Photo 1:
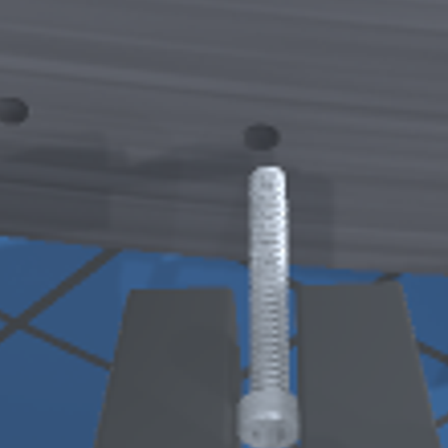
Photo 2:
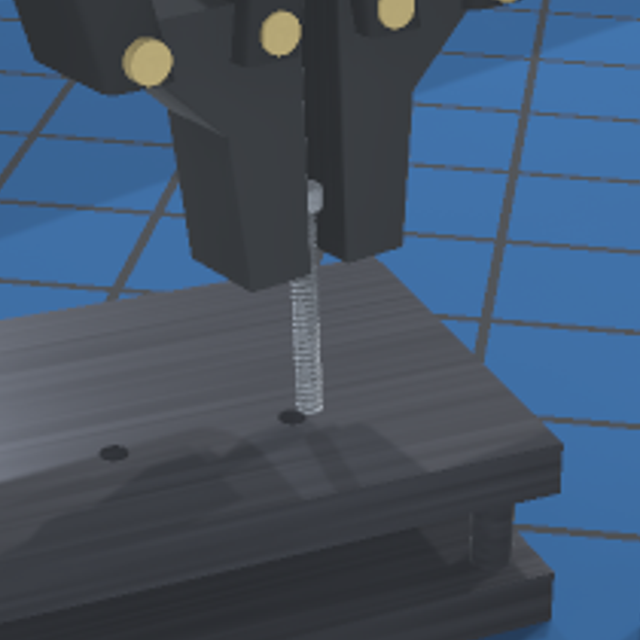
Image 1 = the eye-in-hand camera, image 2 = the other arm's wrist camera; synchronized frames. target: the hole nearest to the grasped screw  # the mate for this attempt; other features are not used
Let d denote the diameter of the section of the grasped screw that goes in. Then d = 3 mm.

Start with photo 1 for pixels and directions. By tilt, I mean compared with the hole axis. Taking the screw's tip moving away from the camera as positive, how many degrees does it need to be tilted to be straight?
-4°

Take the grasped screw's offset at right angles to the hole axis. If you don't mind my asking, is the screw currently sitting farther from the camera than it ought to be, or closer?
farther

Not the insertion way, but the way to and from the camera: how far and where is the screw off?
3 mm too far from the camera

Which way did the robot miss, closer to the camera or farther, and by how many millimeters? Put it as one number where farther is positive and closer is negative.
+3 mm
